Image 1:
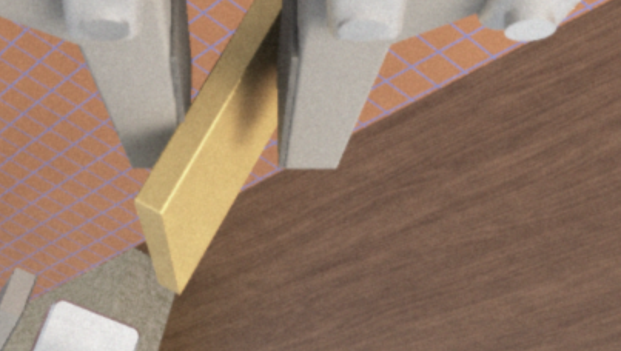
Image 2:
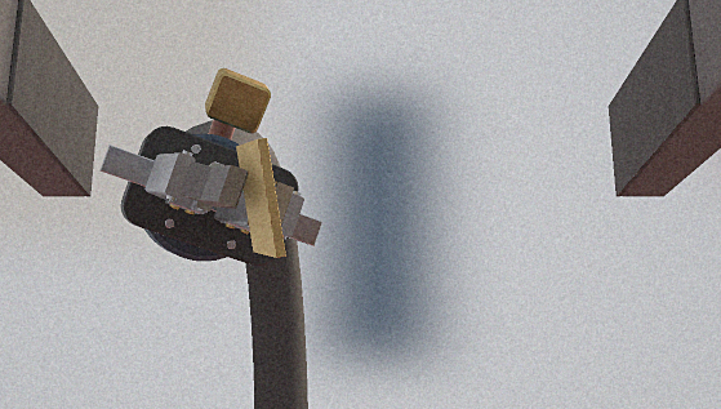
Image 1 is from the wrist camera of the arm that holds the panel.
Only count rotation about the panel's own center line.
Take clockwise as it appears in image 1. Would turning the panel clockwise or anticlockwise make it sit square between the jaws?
Anticlockwise
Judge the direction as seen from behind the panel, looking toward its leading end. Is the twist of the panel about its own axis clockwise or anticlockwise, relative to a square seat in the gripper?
Clockwise
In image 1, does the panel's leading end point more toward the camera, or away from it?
Away
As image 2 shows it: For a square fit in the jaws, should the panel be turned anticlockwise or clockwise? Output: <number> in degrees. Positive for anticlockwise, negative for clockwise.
-29
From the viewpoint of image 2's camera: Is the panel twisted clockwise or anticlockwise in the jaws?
Anticlockwise
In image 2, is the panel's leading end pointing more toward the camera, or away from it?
Toward
